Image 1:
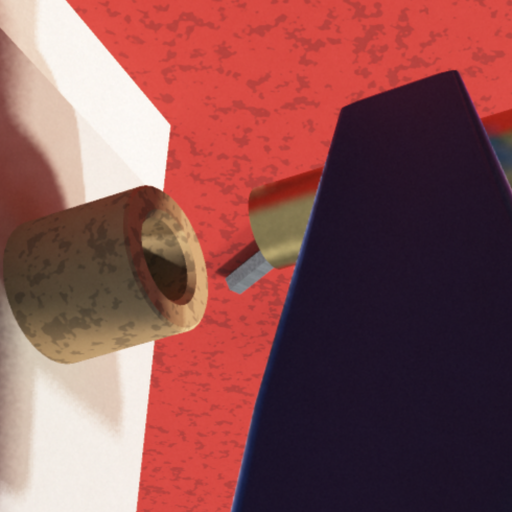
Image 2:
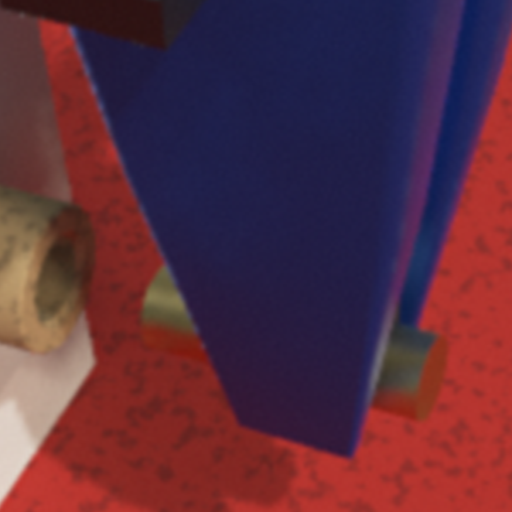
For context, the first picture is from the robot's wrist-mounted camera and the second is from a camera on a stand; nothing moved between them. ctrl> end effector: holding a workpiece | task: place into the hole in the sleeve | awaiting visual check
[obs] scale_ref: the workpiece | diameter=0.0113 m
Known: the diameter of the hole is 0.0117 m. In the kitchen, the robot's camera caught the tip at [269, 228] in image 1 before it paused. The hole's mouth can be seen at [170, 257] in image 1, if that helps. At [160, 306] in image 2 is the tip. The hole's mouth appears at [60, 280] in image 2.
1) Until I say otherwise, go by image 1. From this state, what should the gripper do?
It's lined up and straight, so push it straight in.
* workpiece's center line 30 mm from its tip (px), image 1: [482, 164]
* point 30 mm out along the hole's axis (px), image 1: [375, 195]
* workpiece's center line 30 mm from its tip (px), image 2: [375, 363]
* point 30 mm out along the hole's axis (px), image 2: [268, 335]
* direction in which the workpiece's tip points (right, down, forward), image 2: [-0.93, -0.25, 0.28]
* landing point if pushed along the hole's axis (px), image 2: [60, 279]
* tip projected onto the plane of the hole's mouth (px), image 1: [169, 257]
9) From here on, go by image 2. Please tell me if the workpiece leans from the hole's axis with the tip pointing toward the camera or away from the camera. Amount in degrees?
0°
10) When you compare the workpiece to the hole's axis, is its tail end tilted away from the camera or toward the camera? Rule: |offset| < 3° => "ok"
ok
